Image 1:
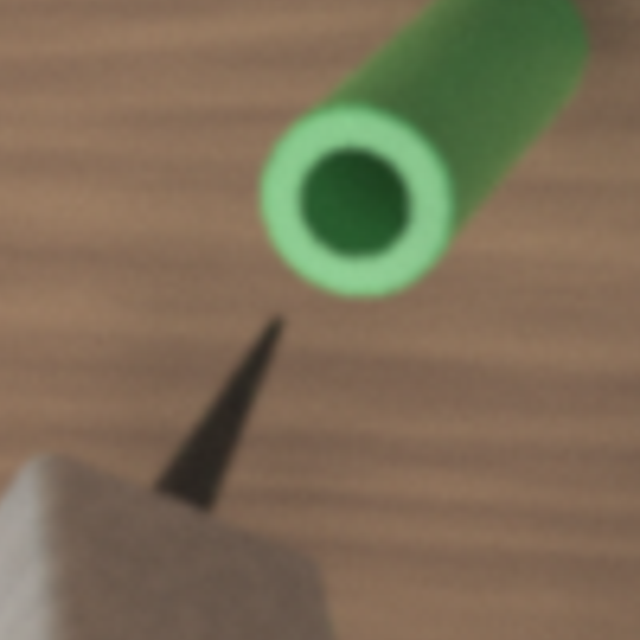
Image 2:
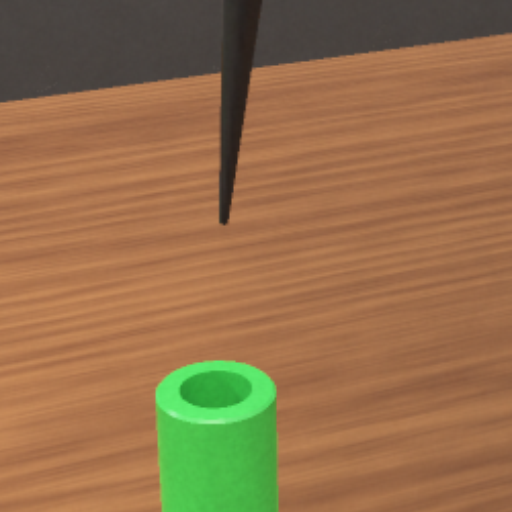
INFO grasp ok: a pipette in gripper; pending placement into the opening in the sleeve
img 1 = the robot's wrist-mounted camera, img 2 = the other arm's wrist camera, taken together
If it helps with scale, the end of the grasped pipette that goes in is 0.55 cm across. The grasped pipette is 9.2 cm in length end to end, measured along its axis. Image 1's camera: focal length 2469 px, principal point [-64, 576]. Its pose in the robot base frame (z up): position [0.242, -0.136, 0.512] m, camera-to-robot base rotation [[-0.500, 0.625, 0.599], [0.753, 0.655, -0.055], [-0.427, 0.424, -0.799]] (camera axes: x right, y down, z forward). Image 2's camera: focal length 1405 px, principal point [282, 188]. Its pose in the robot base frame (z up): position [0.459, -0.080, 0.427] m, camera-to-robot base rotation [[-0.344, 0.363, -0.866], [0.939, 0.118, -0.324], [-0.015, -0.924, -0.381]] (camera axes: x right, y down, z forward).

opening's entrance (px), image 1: [354, 203]
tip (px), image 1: [277, 322]
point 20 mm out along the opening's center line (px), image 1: [270, 291]
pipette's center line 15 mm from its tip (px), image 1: [222, 425]
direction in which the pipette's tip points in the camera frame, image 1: [0.34, -0.52, 0.78]
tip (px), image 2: [223, 222]
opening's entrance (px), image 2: [215, 389]
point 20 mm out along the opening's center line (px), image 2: [210, 241]
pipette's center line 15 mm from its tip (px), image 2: [233, 104]
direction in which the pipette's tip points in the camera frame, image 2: [-0.09, 0.89, 0.44]
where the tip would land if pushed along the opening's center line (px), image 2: [229, 391]
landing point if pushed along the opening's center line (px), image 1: [372, 219]
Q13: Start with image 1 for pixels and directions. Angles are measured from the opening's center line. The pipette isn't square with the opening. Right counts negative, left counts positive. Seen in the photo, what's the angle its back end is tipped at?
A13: -5.1°
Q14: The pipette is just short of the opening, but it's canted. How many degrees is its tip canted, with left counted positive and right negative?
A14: +5.1°
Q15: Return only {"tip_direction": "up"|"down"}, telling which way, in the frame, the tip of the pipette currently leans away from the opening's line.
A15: {"tip_direction": "up"}
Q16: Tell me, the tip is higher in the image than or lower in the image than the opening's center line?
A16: lower
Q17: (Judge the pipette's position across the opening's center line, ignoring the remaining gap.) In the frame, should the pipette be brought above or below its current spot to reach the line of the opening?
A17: Above
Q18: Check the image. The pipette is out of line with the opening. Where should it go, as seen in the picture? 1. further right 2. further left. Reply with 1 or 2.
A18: 2
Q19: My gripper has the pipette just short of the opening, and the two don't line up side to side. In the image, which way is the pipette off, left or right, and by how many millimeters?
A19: Right, 2 mm
